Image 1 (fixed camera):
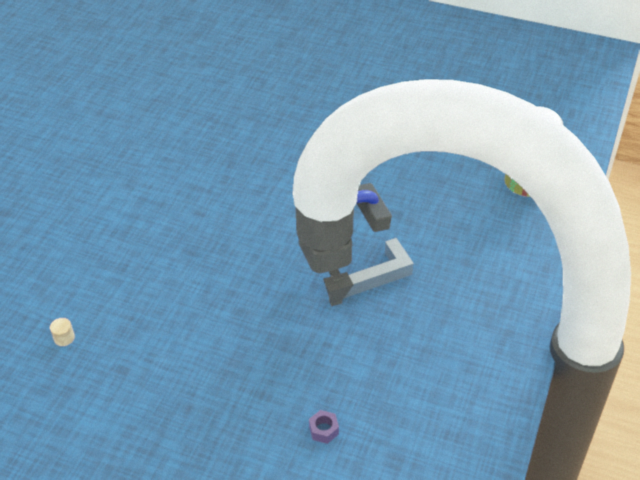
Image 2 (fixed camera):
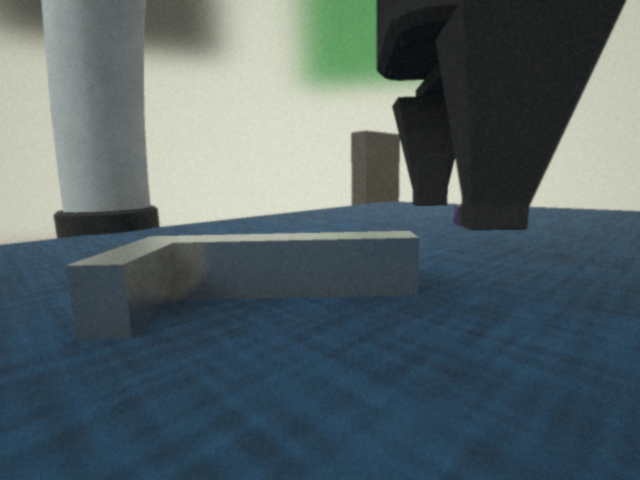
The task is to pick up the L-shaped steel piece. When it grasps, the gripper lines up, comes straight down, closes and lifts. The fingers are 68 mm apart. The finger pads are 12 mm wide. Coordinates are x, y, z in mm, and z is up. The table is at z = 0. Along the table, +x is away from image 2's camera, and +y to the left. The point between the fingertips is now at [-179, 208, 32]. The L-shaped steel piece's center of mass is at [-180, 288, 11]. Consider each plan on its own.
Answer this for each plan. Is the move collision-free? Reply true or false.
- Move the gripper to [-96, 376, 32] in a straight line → true
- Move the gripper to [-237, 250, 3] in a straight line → false
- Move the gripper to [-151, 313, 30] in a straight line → true
